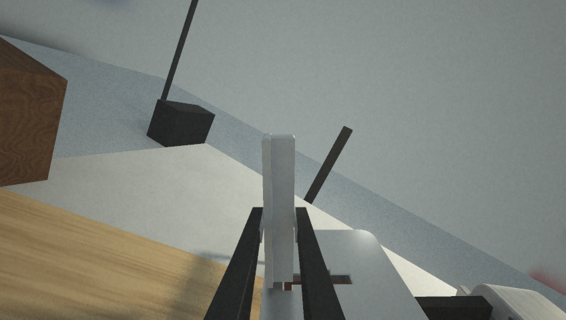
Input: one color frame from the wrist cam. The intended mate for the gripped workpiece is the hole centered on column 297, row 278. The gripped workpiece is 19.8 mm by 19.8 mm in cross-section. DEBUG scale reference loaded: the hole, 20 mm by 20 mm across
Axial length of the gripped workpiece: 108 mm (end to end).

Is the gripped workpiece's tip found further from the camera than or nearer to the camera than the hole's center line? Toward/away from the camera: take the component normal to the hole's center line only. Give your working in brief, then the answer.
Leading end at (279, 278), hole at (297, 278)
Gap along the axis ≈ 3.1 mm
Pushed straight in, it lands at (279, 281)
Its miss has a component of 3.4 px nearer to the camera
Scale that way ≈ 1.02 px/mm
Offset = 3.4 / 1.02 = 3.3 mm
Answer: Nearer
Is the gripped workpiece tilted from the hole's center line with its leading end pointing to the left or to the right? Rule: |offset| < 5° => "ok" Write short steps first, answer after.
Leading end at (279, 278)
50 mm back along its center line: (279, 219)
If it were straight, that would be at (278, 219)
The difference has a component of 0.5 px to the right
At about 1.45 px/mm, that's 0.5 / 1.45 = 0.3 mm
Its back end leans asin(0.3 / 50) = 0° that way
Answer: ok
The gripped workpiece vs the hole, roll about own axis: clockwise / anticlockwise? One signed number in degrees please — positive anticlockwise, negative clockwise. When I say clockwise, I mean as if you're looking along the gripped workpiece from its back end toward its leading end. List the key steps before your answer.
Across its leading end, its midline runs from (267, 278) to (291, 278)
Matched to the hole, that would run from (267, 278) to (291, 278)
So it's rolled about 0°
Answer: 0
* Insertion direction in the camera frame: [0.01, 0.96, 0.27]
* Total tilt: 0°
